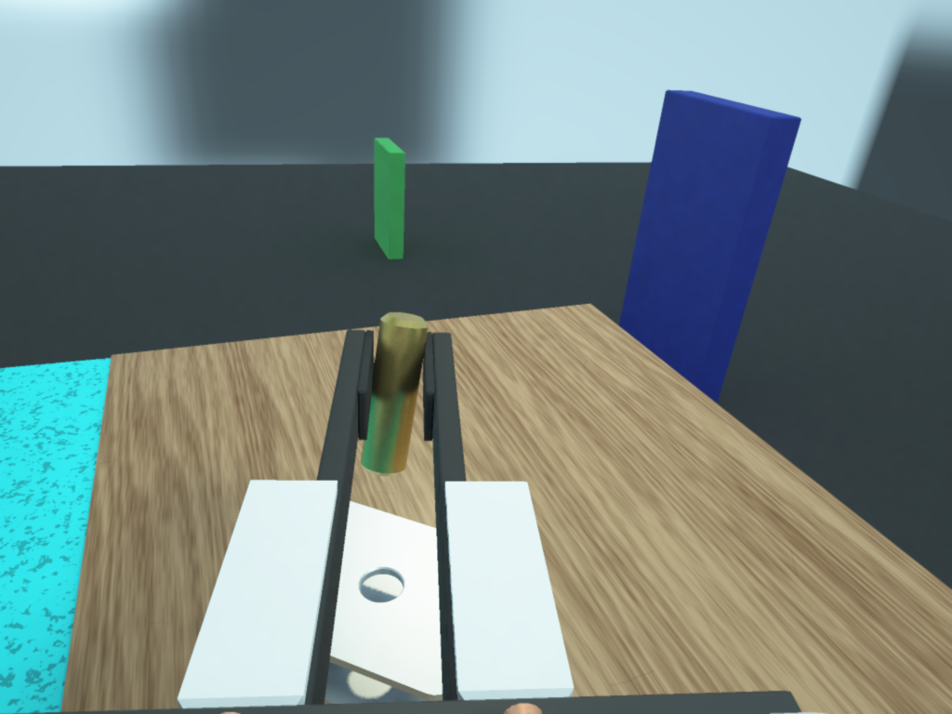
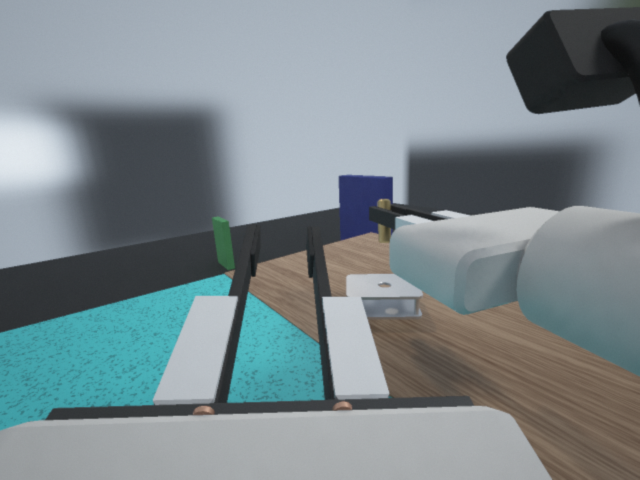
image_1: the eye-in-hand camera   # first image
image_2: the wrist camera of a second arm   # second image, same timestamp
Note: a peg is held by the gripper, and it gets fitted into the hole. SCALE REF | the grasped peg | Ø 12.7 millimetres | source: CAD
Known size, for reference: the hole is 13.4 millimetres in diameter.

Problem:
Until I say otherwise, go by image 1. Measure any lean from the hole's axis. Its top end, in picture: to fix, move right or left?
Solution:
left
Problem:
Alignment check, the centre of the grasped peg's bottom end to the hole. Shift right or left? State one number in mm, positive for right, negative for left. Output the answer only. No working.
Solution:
0
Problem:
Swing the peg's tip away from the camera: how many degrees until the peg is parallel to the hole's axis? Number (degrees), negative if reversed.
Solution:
14.2
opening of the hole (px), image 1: (381, 584)
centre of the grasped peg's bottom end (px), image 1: (382, 468)
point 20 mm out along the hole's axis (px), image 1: (382, 536)
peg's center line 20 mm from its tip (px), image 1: (392, 400)
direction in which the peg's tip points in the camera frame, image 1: [-0.17, 0.96, 0.23]
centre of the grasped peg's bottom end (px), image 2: (384, 243)
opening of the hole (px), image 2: (384, 284)
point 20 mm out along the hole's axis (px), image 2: (384, 266)
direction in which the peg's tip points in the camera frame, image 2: [0.02, 1.00, -0.01]
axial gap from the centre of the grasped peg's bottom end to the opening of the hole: 45 mm
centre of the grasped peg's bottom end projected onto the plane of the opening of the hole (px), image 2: (384, 284)
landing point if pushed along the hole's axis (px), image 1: (381, 584)
